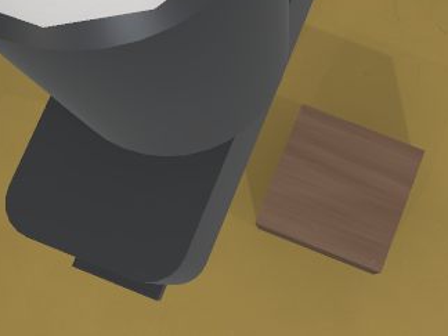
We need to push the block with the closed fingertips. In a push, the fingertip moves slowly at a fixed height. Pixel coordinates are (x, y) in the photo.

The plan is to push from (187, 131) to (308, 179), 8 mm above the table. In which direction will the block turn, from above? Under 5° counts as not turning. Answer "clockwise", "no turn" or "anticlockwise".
no turn

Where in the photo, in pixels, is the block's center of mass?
(338, 191)

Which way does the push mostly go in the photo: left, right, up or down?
right
